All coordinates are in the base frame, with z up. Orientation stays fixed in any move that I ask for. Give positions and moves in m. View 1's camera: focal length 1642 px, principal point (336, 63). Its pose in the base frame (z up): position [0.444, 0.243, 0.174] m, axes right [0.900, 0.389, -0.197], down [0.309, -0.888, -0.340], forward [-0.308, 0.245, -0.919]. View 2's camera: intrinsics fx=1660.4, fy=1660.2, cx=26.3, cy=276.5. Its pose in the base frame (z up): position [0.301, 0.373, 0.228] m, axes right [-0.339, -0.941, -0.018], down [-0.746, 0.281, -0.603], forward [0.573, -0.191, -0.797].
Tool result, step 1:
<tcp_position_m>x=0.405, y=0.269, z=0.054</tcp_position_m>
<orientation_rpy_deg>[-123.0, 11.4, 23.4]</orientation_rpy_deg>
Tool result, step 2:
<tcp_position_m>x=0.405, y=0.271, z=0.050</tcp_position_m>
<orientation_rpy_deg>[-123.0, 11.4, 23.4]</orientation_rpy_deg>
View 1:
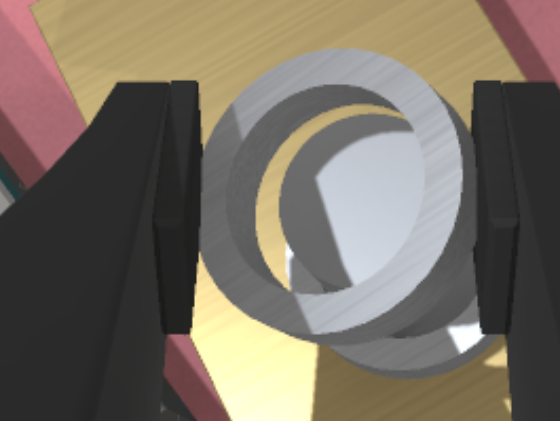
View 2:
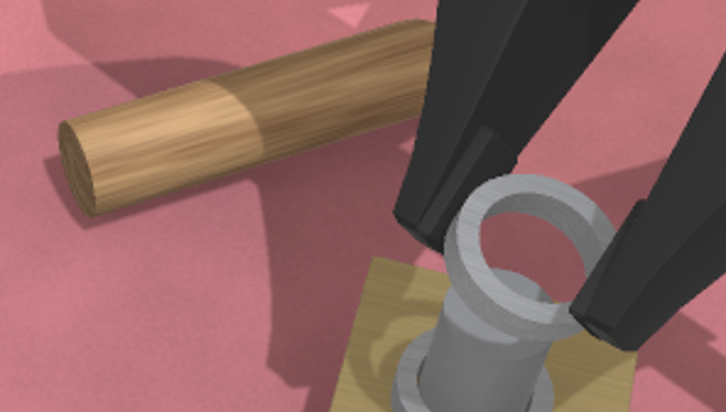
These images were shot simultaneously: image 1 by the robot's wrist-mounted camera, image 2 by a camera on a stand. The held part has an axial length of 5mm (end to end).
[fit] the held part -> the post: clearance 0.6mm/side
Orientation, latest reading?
[-123.0, 11.4, 23.4]
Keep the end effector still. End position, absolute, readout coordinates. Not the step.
x=0.405, y=0.271, z=0.050
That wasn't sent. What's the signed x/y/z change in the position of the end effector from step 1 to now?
x=0.000, y=0.002, z=-0.004
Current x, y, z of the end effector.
x=0.405, y=0.271, z=0.050
